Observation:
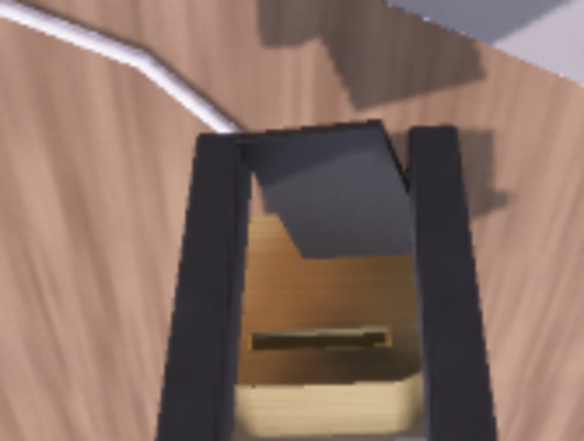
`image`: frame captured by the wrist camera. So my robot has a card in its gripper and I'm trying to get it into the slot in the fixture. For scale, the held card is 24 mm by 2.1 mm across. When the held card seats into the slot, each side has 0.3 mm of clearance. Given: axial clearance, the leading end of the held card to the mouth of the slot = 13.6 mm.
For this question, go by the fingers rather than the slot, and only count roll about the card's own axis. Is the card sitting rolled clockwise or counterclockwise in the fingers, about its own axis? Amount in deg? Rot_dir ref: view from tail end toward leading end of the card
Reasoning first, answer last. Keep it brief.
Across its leading end, its midline runs from [304, 255] to [433, 248]
Square in the fingers, that would run from [303, 265] to [433, 238]
So it's rolled about 11° clockwise
Final answer: 11 deg clockwise

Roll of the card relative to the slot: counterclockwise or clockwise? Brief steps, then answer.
Across its leading end, its midline runs from [304, 255] to [433, 248]
Matched to the slot, that would run from [303, 265] to [433, 238]
So it's rolled about 11° clockwise
Final answer: Clockwise

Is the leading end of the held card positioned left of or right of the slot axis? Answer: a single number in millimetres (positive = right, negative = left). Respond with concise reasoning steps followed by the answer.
Leading end at [367, 252], slot at [319, 339]
Gap along the axis ≈ 13.6 mm
Pushed straight in, it lands at [370, 296]
Its miss has a component of 54.8 px right
Scale that way ≈ 5.44 px/mm
Offset = 54.8 / 5.44 = 10.1 mm
Final answer: +10.1

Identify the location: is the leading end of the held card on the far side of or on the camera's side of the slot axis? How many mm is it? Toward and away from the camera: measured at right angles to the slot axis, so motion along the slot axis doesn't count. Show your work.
Leading end at [367, 252], slot at [319, 339]
Gap along the axis ≈ 13.6 mm
Pushed straight in, it lands at [370, 296]
Its miss has a component of 37.7 px away from the camera
Scale that way ≈ 4.64 px/mm
Offset = 37.7 / 4.64 = 8.1 mm
Final answer: 8.1 mm to the far side

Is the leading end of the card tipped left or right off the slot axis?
Right

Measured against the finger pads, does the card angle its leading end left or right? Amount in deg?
16 deg right

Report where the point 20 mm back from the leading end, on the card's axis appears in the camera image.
[331, 180]

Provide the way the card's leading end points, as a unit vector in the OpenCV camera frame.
[0.32, 0.66, 0.68]

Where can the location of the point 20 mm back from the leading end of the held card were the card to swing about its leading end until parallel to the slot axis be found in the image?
[363, 176]

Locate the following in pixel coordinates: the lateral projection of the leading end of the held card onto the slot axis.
[313, 296]

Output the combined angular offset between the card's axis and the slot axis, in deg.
15
